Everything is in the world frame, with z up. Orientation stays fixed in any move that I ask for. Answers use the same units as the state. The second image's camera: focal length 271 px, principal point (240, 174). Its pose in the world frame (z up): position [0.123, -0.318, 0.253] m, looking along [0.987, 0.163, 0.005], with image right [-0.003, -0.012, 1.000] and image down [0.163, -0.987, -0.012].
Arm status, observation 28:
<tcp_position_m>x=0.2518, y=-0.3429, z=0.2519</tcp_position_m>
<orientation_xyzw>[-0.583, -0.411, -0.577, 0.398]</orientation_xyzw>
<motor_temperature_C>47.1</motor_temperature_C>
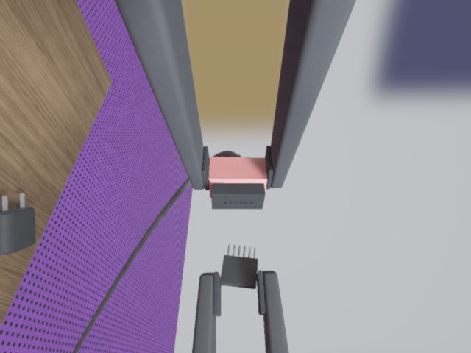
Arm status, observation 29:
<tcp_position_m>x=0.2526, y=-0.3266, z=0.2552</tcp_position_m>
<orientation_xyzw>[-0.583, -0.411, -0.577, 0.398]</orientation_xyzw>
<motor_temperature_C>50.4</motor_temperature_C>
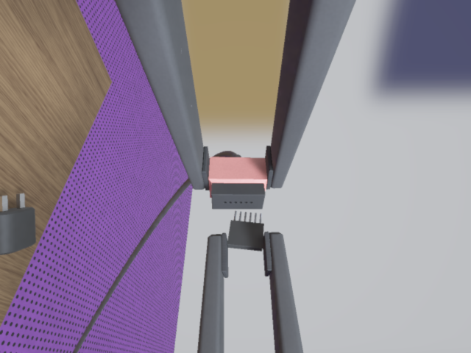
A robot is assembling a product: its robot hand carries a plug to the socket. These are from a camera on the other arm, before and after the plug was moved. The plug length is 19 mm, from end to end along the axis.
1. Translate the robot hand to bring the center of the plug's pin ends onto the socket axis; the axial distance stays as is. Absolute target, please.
x=0.2460, y=-0.3228, z=0.2500
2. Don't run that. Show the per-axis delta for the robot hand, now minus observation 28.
x=0.0008, y=0.0163, z=0.0033
